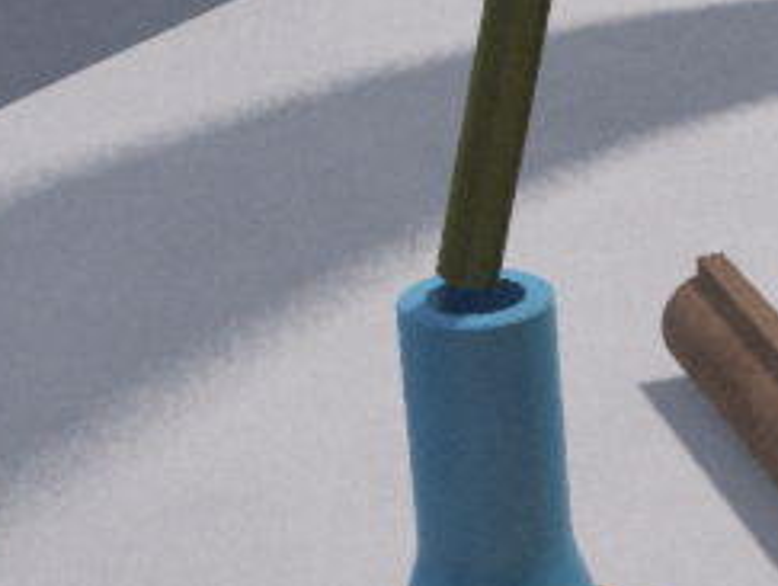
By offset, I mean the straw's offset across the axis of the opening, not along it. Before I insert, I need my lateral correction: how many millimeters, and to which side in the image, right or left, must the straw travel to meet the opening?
0.7 mm, right
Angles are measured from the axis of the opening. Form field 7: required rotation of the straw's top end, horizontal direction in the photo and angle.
Left, 13.9°
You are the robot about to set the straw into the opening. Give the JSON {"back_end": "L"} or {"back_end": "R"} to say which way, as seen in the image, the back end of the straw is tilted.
{"back_end": "R"}
